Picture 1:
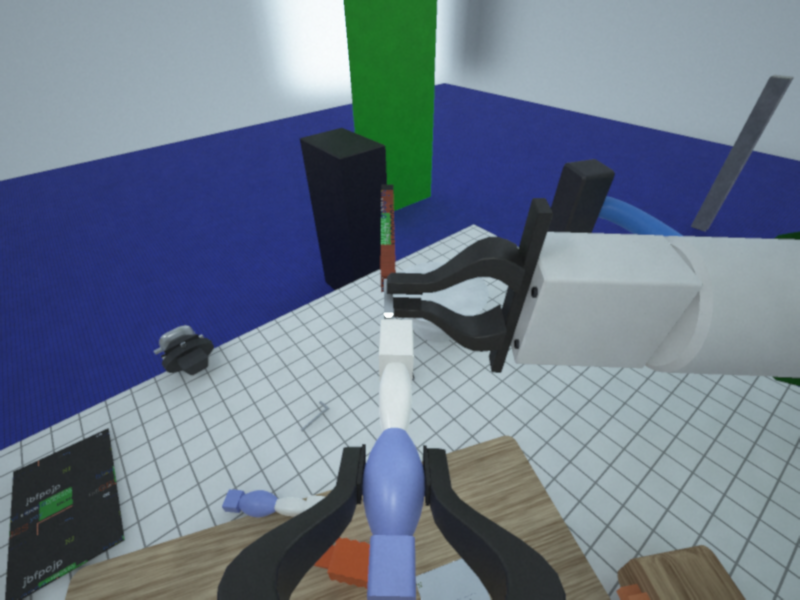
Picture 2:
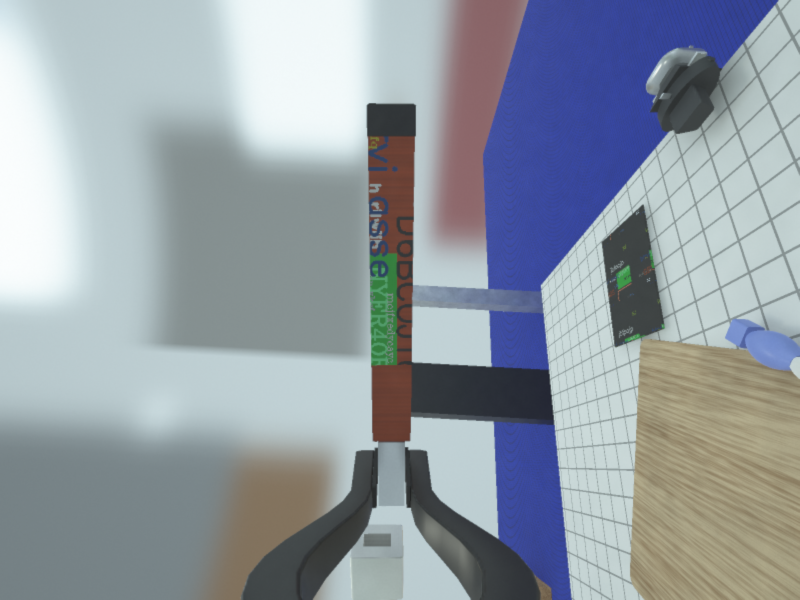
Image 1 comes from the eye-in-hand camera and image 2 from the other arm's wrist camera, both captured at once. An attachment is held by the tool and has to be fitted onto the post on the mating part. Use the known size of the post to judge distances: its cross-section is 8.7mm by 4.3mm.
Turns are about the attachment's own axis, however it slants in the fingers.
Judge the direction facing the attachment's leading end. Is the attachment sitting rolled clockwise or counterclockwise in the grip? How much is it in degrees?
0 degrees

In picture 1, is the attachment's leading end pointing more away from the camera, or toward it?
Away
